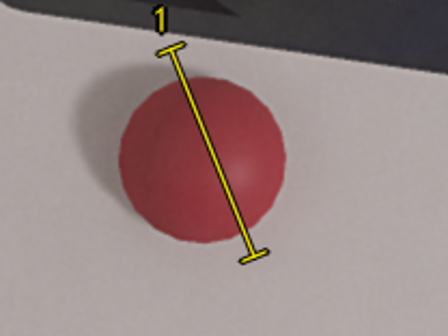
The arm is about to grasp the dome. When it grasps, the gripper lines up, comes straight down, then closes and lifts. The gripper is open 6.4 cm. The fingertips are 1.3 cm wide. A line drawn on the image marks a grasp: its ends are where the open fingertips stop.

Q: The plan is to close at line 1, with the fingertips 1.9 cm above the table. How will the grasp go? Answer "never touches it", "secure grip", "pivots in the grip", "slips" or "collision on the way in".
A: slips
